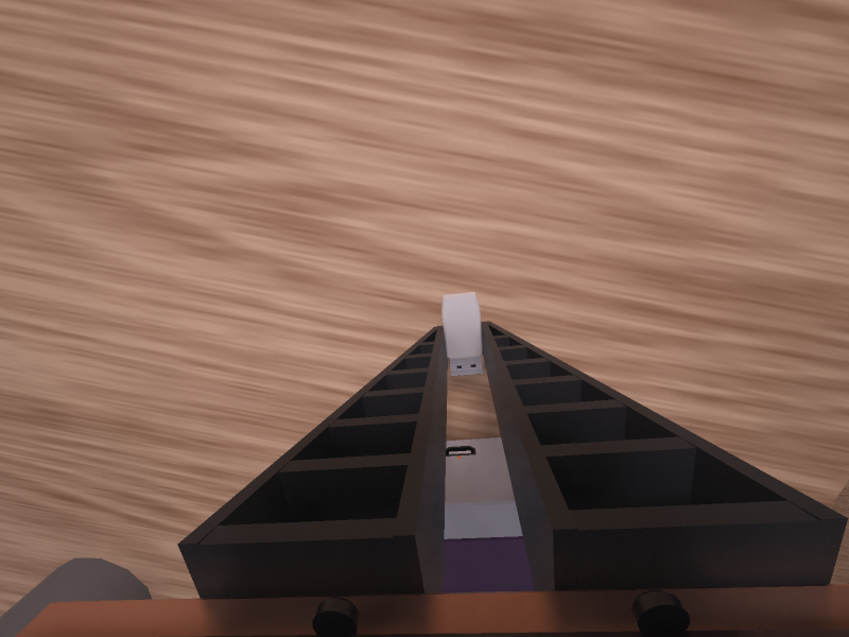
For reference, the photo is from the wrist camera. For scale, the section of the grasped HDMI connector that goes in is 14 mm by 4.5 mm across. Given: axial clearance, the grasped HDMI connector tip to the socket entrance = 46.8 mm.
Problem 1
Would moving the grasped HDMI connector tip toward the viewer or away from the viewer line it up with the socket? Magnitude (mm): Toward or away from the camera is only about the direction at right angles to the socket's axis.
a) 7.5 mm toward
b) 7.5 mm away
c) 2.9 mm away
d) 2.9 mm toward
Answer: b

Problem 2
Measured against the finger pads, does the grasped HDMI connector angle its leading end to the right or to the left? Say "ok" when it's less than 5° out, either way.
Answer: ok

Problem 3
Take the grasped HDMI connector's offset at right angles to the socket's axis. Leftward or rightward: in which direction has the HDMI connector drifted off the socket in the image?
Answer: Rightward

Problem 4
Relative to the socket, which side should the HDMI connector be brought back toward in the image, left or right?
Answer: Left

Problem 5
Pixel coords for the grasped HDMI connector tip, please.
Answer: (466, 373)

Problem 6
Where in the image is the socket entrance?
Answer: (459, 450)

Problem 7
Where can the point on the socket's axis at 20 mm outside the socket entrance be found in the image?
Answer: (455, 416)

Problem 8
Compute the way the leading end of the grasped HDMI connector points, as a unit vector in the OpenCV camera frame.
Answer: [0.12, 0.96, 0.26]

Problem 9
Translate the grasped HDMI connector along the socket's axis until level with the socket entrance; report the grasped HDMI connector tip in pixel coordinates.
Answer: (475, 460)
